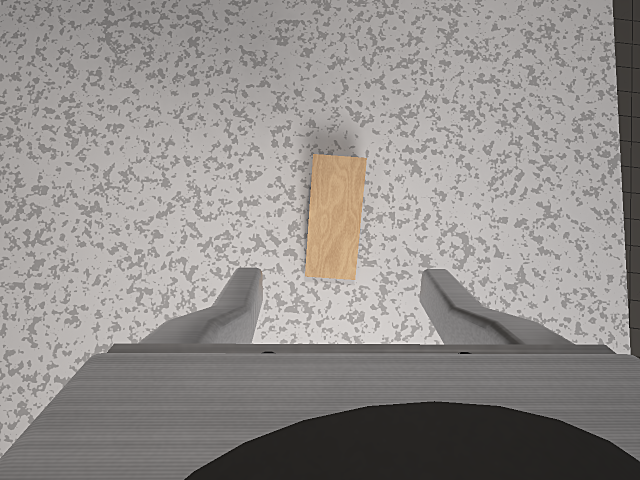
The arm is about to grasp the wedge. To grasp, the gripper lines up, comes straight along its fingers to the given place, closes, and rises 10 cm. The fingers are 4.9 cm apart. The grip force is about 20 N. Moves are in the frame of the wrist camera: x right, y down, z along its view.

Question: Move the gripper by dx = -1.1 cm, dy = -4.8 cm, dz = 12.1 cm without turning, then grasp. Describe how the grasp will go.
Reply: A finger hits the wedge on the way in.

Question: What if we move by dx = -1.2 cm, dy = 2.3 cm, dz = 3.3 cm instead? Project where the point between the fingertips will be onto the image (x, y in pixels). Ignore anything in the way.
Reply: (308, 336)

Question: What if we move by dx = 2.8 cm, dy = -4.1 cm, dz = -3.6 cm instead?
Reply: (479, 120)

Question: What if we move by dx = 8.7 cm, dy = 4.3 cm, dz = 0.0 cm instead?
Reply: (621, 426)

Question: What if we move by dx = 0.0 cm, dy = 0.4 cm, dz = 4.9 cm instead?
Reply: (335, 283)

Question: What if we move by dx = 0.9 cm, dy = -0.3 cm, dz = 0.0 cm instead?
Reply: (370, 276)

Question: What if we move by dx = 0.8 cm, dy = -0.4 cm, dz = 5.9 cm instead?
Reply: (352, 263)

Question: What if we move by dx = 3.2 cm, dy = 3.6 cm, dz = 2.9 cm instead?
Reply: (421, 371)

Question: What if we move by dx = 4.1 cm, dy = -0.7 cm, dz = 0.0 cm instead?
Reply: (474, 265)
